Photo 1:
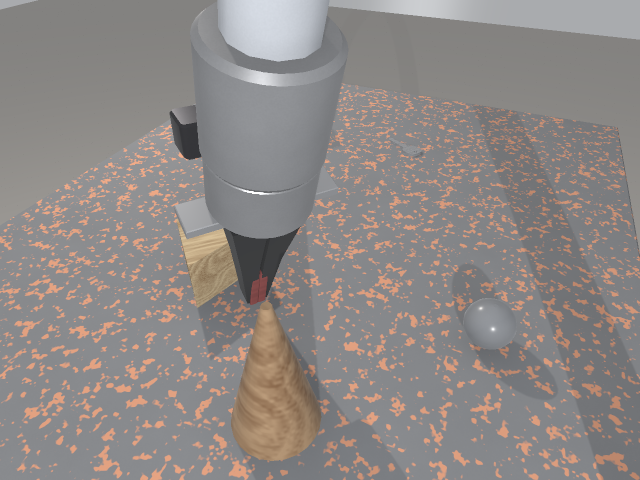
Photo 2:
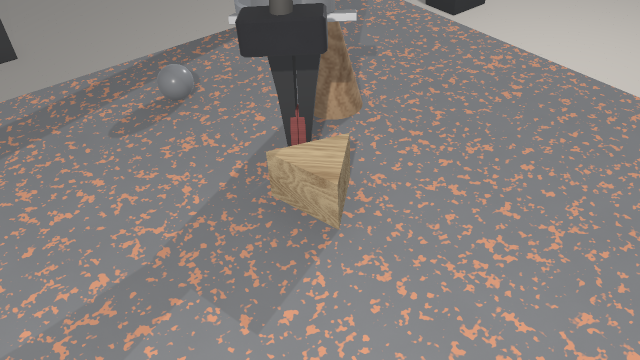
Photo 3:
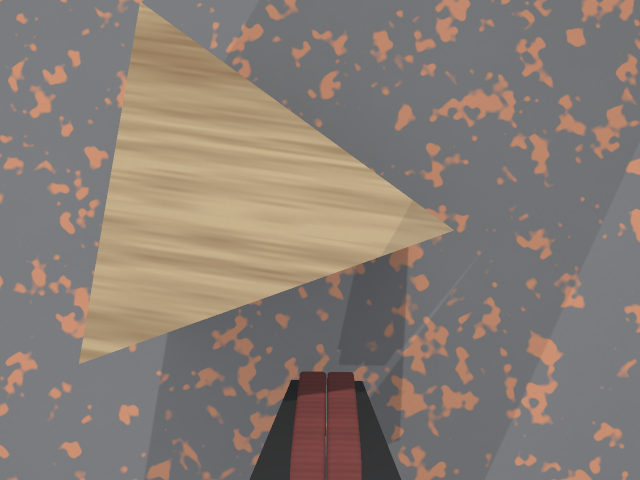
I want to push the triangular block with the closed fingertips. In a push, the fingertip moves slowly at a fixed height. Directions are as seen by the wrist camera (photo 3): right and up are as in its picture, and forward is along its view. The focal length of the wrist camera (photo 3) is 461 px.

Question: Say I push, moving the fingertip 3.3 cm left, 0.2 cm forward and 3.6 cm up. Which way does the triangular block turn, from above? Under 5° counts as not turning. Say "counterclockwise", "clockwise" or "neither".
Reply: clockwise
